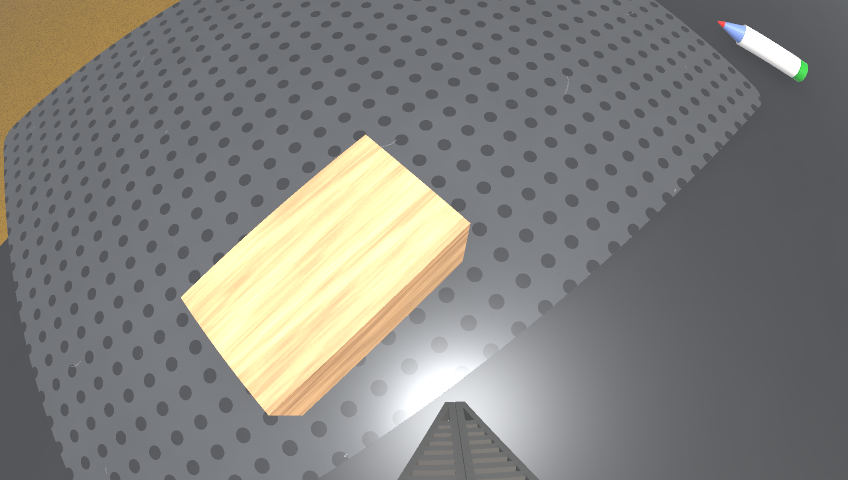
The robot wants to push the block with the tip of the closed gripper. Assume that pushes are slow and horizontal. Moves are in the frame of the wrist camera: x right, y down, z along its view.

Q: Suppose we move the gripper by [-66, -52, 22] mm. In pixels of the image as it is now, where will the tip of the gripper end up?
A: [301, 272]

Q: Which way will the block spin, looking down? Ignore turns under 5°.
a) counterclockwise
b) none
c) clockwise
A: c
